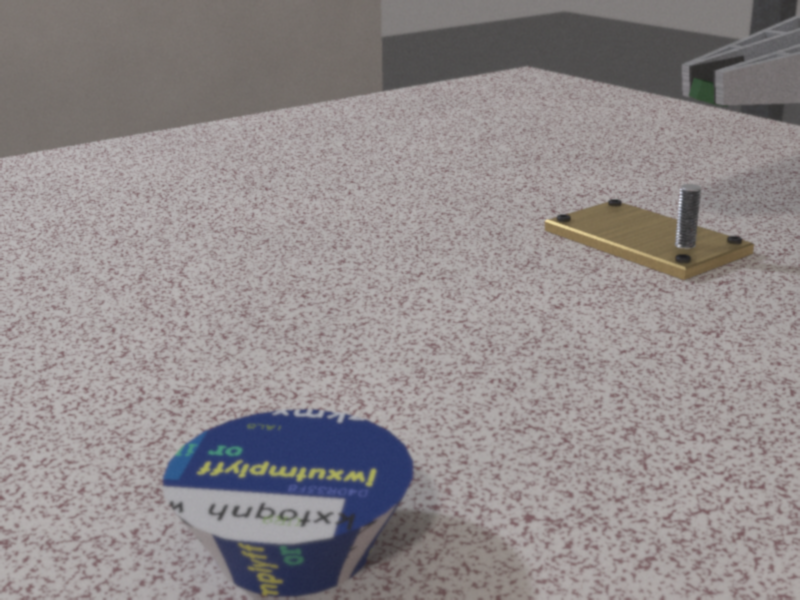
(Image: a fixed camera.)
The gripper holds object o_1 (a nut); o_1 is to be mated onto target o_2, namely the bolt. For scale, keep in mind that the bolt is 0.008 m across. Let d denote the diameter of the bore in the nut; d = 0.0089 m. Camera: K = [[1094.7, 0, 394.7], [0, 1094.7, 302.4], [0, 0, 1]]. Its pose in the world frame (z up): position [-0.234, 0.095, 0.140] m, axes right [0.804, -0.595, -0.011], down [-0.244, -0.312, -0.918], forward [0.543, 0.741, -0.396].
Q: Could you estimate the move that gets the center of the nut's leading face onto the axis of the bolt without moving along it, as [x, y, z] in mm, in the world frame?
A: [-0.8, 3.1, 0.0]

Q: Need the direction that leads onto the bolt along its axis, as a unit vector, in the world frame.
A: [0.00, 0.00, -1.00]

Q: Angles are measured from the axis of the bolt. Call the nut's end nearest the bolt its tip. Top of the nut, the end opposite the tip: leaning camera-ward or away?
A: Away

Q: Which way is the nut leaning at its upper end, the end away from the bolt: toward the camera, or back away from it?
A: Back away from it

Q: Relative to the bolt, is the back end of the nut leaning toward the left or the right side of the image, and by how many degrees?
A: Toward the right side, 12.8 degrees

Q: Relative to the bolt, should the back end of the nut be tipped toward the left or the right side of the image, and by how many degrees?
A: Toward the left side, 12.8 degrees

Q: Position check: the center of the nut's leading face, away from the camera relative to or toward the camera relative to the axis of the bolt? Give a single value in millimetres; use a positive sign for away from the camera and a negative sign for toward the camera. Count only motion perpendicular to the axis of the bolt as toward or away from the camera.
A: -1.3

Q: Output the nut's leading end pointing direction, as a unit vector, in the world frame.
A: [-0.25, 0.09, -0.96]

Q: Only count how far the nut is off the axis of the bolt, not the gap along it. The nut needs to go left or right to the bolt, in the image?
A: Left

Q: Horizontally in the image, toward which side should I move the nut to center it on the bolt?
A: The left.

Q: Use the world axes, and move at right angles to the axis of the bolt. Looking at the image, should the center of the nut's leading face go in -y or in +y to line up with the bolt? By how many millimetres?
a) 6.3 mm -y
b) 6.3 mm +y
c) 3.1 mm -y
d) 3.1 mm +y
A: d

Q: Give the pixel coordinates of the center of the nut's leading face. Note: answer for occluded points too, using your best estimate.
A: (707, 101)

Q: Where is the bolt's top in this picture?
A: (691, 186)

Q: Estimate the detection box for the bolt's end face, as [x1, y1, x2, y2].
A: [680, 183, 701, 189]

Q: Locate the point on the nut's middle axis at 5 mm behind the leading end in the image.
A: (712, 88)

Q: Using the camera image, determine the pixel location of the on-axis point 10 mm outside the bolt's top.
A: (693, 161)

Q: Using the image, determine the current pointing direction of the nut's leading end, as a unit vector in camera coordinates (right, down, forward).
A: [-0.24, 0.92, 0.31]

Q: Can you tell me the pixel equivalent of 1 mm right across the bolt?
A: 2.7

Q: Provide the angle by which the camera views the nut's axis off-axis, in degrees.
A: 86.1°

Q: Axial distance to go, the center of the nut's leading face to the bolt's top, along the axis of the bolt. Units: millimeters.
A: 33.2 mm

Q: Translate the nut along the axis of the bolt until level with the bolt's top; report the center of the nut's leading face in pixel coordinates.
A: (698, 188)

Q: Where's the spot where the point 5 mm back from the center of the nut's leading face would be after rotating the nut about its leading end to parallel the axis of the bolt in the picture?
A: (709, 88)
